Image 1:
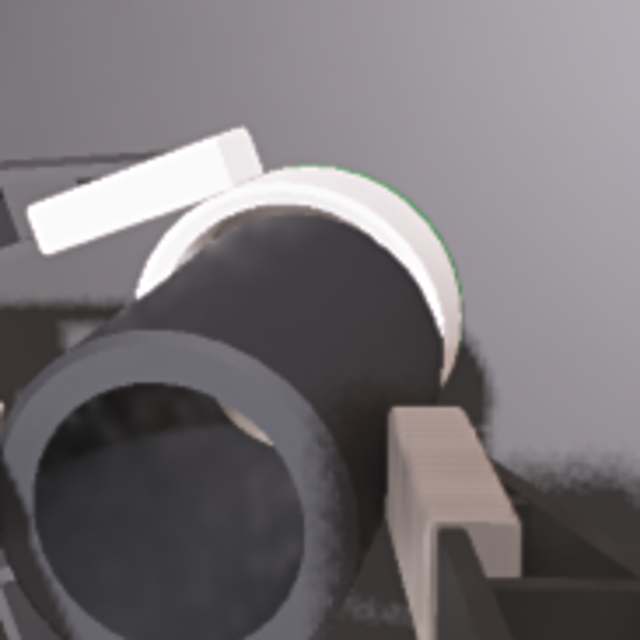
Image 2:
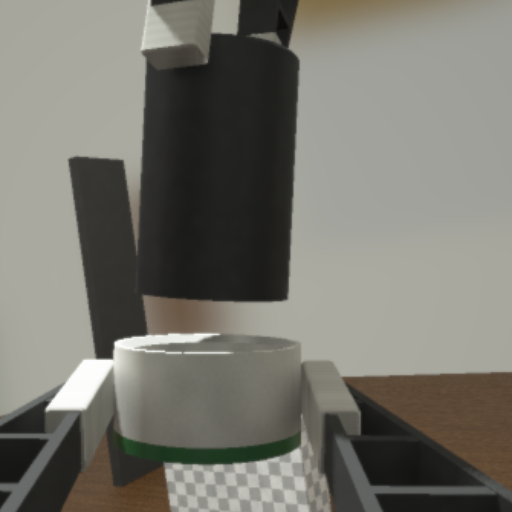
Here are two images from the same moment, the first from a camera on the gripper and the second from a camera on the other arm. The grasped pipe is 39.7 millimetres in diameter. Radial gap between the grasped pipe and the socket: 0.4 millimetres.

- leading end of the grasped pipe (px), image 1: (300, 352)
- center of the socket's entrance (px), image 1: (284, 339)
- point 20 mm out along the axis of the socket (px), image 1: (251, 371)
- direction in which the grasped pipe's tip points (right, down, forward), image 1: [0.32, -0.17, 0.93]
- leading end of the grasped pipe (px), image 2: (212, 295)
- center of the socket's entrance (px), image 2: (208, 342)
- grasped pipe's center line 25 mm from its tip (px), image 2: (216, 198)
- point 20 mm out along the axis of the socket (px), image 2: (208, 262)
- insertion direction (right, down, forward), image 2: [0.00, 1.00, -0.03]
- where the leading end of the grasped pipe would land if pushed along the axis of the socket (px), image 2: (211, 340)
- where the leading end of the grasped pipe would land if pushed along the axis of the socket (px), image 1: (317, 334)

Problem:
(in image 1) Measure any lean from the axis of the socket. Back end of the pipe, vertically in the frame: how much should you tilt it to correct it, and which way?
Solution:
3.1°, up

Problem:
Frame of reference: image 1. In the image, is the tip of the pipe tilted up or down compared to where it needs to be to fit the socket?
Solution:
up

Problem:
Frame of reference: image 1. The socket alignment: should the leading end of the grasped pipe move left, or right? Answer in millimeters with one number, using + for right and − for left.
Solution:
-5

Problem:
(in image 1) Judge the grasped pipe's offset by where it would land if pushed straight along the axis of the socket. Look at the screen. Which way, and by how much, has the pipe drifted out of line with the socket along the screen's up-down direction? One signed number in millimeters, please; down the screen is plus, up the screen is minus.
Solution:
-1 mm

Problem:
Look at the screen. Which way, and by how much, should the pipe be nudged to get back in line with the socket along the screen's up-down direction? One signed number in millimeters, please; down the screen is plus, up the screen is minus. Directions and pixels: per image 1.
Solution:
+1 mm

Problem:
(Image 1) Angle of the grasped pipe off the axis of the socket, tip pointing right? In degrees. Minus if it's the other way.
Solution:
0.8

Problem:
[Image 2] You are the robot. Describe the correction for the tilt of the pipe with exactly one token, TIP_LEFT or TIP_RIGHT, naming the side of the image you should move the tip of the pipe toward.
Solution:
TIP_RIGHT

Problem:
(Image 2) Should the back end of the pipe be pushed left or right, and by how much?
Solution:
Left, 2.5°

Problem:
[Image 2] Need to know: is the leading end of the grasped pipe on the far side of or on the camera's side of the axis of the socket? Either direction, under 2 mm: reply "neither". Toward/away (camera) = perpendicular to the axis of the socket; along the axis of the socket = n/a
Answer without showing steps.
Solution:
far side

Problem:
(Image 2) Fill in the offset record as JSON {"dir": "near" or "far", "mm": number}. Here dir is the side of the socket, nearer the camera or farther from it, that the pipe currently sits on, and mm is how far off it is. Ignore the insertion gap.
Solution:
{"dir": "far", "mm": 5}

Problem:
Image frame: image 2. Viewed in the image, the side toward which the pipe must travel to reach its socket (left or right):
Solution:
Left

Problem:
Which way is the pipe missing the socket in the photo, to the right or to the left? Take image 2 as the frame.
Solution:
It's missing it to the right.
